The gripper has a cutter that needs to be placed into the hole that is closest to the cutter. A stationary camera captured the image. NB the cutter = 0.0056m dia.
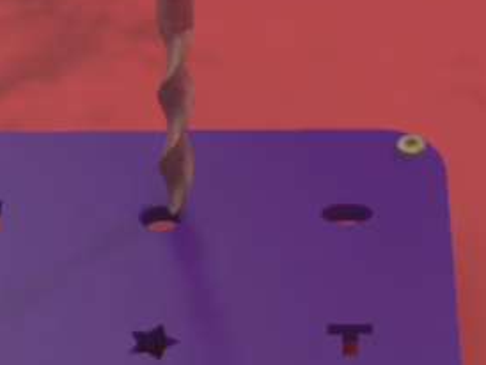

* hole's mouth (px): (160, 215)
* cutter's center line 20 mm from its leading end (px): (175, 103)
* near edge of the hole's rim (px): (161, 227)
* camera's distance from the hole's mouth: 33.2 cm
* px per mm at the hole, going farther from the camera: 4.1
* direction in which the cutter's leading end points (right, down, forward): [-0.08, 0.62, 0.78]
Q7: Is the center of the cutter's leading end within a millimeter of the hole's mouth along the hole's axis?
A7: yes
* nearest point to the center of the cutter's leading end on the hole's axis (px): (160, 213)
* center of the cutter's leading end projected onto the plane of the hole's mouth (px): (176, 203)
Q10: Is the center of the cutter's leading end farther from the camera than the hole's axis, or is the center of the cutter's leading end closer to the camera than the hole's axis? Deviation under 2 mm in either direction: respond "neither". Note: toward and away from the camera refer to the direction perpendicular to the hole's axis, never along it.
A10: farther
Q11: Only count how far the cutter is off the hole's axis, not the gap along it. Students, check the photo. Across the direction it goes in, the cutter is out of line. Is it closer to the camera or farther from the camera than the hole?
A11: Farther
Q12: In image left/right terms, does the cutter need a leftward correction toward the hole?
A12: Yes
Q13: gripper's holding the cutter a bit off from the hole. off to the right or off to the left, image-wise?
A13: to the right
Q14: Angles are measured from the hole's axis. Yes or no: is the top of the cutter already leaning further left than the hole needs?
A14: no
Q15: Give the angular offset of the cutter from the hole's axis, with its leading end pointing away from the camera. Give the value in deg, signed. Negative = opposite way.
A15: 3.8
